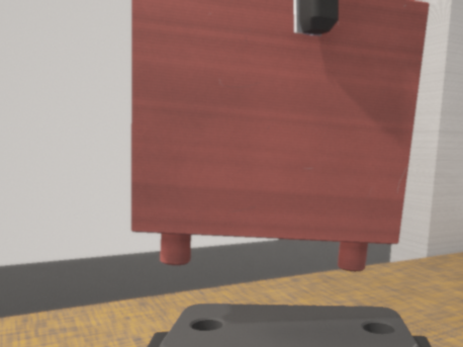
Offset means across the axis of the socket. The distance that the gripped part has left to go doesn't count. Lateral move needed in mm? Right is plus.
7 mm
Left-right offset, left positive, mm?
7 mm
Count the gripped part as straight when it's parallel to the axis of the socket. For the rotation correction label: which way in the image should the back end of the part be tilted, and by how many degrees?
Left, 4°
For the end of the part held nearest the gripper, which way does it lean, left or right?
right
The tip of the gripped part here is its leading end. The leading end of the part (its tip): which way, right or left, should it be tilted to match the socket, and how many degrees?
Right, 4°
